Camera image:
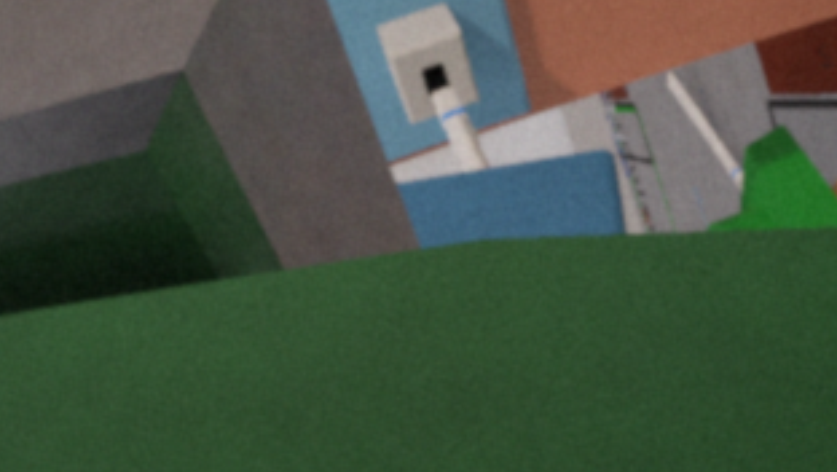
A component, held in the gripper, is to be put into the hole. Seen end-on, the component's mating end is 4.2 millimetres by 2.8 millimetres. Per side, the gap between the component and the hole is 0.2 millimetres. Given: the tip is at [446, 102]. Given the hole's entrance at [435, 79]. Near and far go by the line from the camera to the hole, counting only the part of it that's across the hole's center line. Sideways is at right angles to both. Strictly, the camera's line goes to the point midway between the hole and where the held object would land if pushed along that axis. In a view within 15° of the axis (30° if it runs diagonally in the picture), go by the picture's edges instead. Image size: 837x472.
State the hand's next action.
It's lined up and straight, so slide it straight in.

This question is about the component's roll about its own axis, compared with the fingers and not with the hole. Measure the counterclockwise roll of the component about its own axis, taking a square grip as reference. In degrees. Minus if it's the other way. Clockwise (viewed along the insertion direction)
0

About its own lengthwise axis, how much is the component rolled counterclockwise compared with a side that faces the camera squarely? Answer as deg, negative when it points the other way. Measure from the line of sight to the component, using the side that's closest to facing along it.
-7

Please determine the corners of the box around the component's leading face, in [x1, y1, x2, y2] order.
[431, 84, 461, 119]

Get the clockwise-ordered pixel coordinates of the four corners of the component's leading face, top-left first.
[431, 92], [452, 84], [461, 111], [440, 119]

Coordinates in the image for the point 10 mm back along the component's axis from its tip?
[466, 145]

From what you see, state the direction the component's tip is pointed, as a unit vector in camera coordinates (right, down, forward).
[-0.26, -0.64, 0.72]

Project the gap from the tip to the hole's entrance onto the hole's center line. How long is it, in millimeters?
6 mm

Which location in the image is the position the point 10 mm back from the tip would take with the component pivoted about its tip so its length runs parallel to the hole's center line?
[466, 145]

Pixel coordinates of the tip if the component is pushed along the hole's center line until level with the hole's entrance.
[435, 79]
